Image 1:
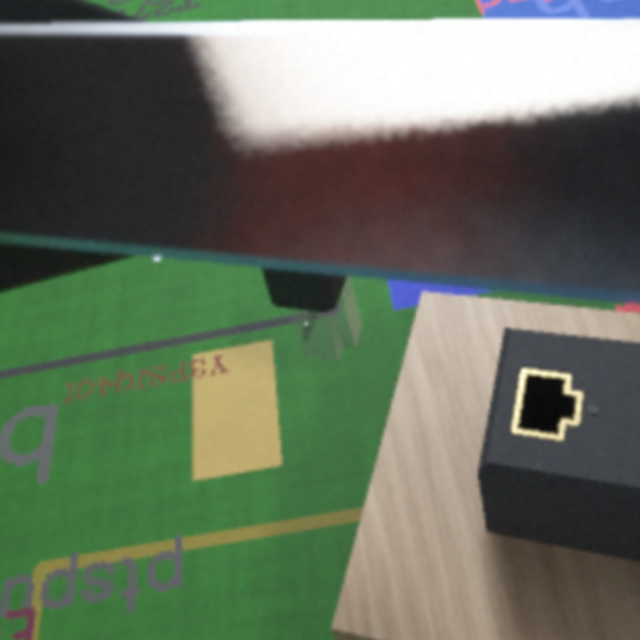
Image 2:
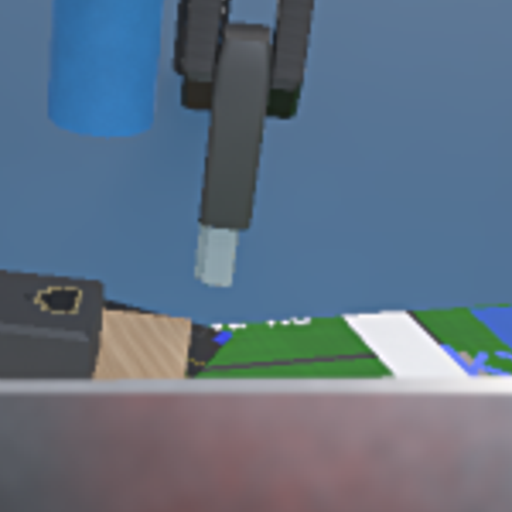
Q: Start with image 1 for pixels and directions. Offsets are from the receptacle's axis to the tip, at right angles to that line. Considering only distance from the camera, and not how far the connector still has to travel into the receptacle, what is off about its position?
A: It is too far from the camera

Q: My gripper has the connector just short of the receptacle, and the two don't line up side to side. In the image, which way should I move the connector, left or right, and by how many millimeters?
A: Right, 34.4 mm

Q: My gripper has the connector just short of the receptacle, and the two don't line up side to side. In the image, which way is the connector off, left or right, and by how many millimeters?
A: Left, 34.4 mm
